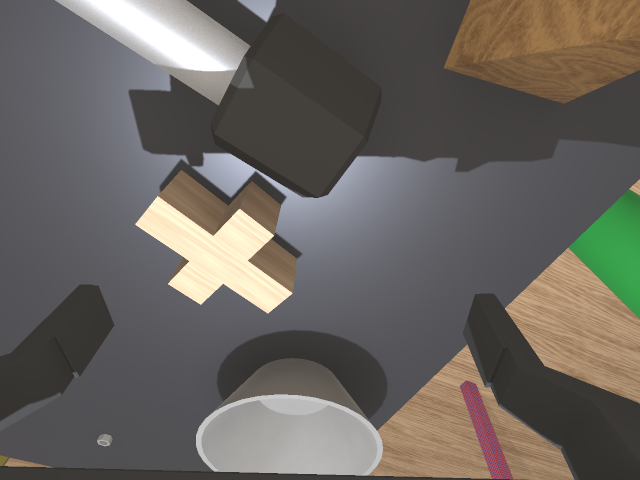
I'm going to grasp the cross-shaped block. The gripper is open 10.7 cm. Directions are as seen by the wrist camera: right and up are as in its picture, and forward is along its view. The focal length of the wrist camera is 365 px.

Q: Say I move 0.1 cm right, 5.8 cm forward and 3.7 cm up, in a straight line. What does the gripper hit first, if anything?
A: The cross-shaped block

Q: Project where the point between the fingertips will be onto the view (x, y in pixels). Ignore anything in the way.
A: [301, 203]
